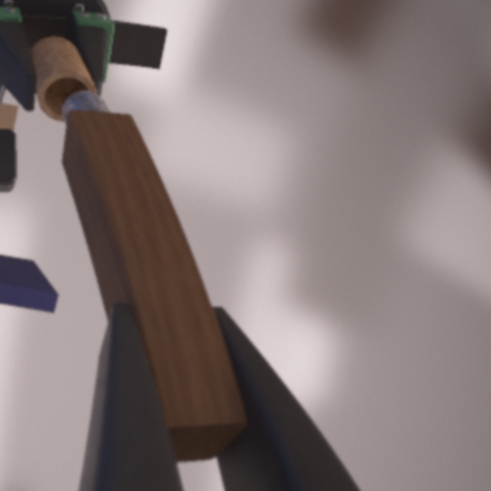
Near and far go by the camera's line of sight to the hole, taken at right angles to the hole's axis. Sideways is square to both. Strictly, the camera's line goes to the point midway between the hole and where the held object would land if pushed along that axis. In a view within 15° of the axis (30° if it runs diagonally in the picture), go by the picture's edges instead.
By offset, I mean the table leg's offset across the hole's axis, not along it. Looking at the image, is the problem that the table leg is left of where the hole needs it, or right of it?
It's right of it.

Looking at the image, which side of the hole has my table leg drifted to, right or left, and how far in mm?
Right, 4.0 mm

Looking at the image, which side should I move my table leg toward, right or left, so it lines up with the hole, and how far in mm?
Left, 4.0 mm

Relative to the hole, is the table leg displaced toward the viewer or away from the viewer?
Away from the viewer

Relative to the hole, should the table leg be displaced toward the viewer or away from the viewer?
Toward the viewer

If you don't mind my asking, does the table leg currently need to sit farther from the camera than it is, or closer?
closer
